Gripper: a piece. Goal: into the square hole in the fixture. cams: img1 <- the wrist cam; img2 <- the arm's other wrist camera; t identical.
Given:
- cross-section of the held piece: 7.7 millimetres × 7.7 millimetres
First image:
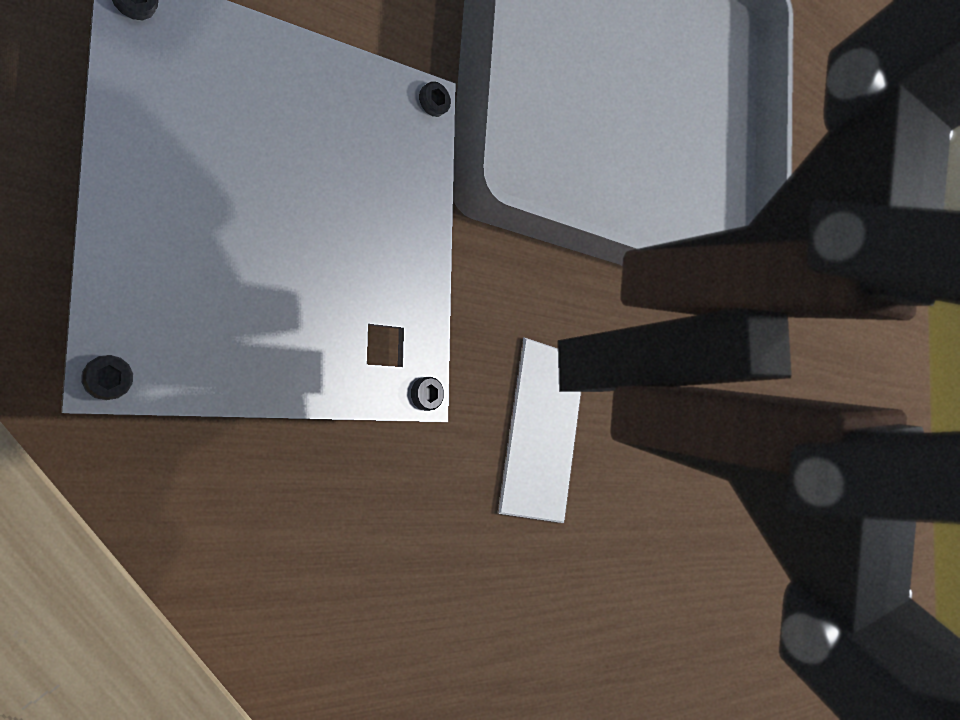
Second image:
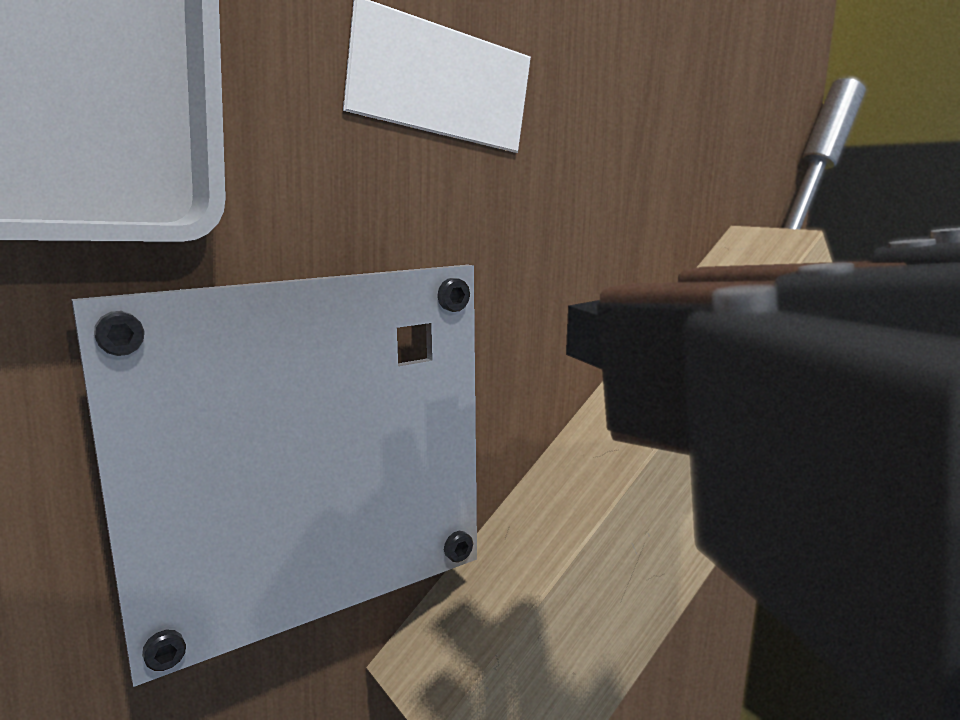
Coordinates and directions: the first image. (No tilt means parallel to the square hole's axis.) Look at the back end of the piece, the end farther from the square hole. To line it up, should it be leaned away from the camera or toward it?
Away
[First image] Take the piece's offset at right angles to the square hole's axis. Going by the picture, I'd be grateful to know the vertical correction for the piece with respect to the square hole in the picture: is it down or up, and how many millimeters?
Up, 8 mm
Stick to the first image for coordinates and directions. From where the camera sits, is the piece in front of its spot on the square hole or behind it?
behind
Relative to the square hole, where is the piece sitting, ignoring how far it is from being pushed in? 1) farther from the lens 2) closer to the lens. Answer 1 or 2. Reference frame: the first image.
1
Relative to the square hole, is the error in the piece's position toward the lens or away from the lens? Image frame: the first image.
Away from the lens
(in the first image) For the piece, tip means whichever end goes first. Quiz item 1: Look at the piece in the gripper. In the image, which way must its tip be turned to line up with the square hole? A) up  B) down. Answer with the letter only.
A
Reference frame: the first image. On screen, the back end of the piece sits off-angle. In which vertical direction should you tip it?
Down
